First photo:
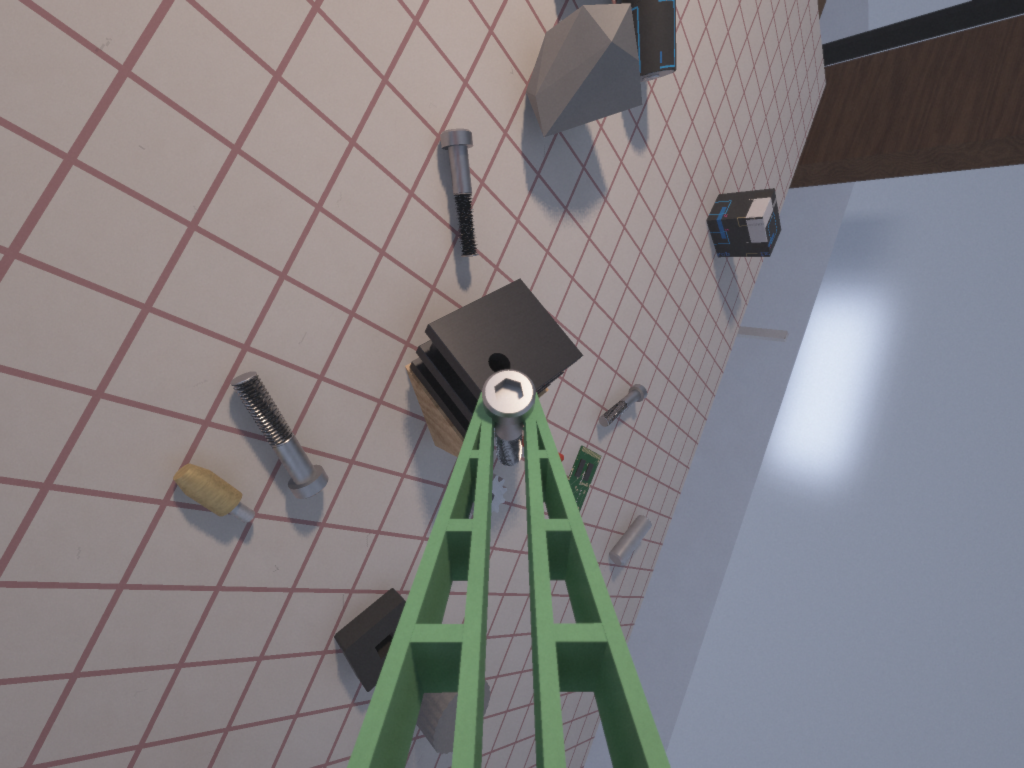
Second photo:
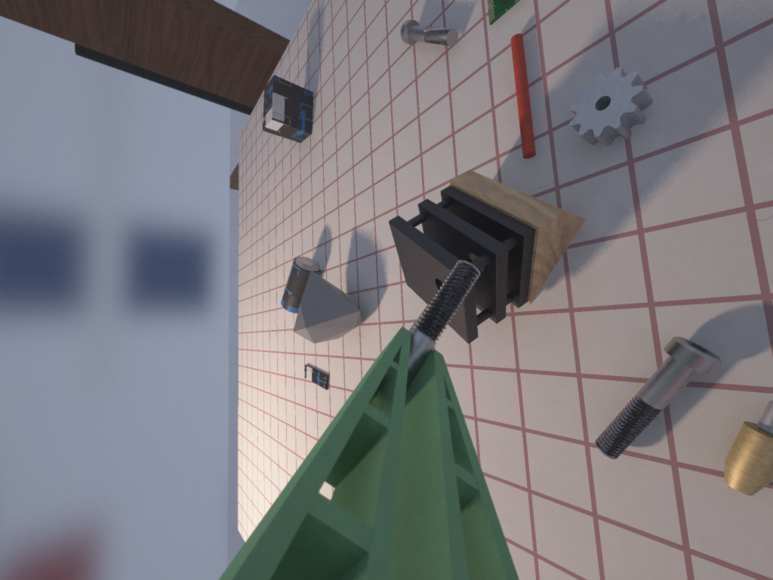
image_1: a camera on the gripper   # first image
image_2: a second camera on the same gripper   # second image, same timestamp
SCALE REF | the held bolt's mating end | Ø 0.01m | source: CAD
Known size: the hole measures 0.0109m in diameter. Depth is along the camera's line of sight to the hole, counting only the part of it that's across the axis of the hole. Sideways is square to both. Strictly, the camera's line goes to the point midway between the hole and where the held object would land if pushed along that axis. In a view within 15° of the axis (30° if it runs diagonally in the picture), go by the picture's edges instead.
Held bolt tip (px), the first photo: (508, 455)
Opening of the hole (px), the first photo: (499, 363)
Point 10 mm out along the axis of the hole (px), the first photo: (507, 353)
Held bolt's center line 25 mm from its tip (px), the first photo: (508, 433)
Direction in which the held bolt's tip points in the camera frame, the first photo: [-0.01, 0.46, 0.89]
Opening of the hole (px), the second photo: (441, 287)
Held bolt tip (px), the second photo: (469, 267)
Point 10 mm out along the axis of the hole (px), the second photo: (425, 298)
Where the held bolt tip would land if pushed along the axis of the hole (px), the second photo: (475, 263)
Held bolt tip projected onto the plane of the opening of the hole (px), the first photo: (506, 457)
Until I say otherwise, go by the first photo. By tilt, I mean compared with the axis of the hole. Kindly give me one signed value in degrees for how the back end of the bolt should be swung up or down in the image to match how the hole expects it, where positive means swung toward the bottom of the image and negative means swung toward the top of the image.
+17.6°
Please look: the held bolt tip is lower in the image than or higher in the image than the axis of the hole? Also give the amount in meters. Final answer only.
Lower, 0.0308 m
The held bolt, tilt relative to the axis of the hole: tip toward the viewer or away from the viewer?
Away
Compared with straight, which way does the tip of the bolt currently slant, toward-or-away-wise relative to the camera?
Away from the camera
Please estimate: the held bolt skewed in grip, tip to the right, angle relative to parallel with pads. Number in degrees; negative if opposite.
0.0
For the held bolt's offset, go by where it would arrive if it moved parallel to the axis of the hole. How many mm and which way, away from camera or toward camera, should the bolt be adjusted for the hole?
30.5 mm away from the camera.
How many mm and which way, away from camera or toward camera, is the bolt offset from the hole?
30.5 mm toward the camera.
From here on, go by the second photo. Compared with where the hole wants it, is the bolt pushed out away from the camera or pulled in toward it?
Pulled in
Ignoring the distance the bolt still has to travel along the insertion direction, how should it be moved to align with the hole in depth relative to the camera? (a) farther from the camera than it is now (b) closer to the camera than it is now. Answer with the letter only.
a
